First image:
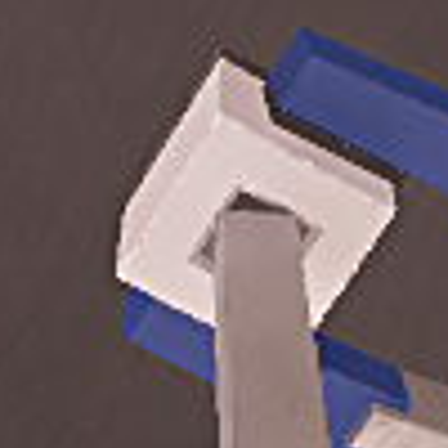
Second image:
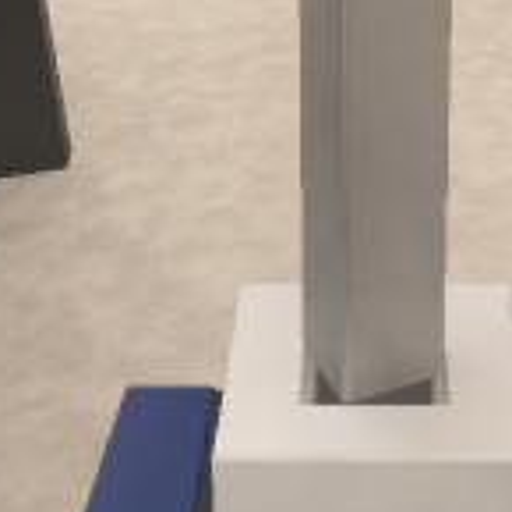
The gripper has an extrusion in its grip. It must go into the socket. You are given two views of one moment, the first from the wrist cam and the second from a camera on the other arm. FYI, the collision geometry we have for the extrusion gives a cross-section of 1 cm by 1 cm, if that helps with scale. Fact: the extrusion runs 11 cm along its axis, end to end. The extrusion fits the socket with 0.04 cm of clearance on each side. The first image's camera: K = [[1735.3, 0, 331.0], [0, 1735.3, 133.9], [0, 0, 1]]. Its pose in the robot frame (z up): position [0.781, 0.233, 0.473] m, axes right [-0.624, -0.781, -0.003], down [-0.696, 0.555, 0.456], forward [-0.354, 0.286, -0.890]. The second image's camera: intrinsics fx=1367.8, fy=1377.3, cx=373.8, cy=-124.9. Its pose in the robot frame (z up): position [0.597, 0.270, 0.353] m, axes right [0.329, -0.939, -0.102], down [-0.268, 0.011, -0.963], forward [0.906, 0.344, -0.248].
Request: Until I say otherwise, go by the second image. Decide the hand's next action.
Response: Roll the extrusion 25° clockwise, as seen from its back end. Then guide it straight in.
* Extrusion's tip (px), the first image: (254, 247)
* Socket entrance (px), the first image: (255, 244)
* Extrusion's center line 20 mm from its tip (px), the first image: (261, 322)
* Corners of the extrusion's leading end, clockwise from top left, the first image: (219, 209), (297, 215), (288, 284), (212, 278)
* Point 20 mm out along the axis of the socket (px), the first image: (256, 317)
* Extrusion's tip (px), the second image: (372, 356)
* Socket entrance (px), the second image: (374, 360)
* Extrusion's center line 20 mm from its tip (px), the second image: (373, 156)
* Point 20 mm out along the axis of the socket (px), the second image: (374, 156)
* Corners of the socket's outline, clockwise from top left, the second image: (317, 326), (431, 326), (436, 396), (312, 396)
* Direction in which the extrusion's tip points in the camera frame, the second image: [-0.01, 0.96, 0.28]
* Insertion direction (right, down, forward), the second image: [0.00, 0.97, 0.25]
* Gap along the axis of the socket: 0.3 mm
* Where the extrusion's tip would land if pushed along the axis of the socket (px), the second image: (372, 360)
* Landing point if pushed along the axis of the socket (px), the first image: (254, 246)
